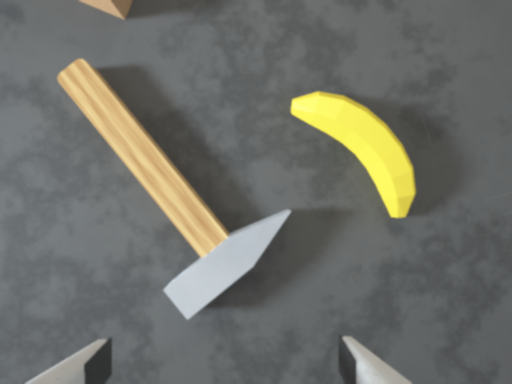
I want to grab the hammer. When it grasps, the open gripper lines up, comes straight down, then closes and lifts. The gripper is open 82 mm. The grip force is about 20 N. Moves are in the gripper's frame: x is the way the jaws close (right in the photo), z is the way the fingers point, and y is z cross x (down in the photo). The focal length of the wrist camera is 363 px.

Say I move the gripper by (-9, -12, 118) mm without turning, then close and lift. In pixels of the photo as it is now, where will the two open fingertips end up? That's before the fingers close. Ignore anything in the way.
(165, 261) and (284, 260)

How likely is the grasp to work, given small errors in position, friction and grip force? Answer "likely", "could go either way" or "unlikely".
unlikely
